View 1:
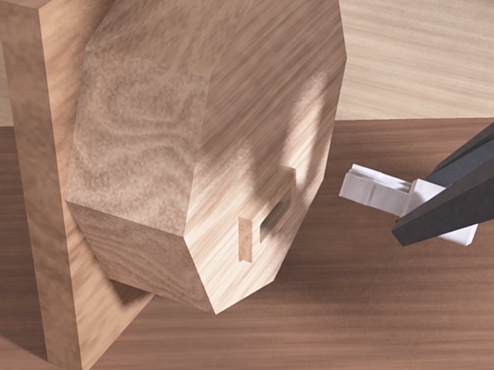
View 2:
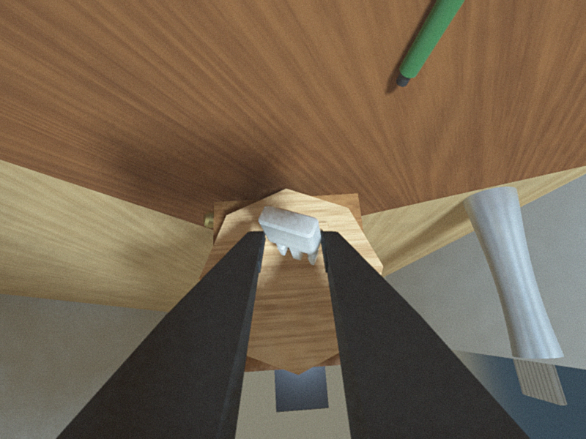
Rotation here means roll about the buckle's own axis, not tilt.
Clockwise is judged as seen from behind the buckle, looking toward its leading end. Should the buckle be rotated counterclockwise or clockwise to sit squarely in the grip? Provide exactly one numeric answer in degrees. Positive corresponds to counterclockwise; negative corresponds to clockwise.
22
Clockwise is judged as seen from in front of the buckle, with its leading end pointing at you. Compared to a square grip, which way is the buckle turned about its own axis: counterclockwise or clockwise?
Counterclockwise
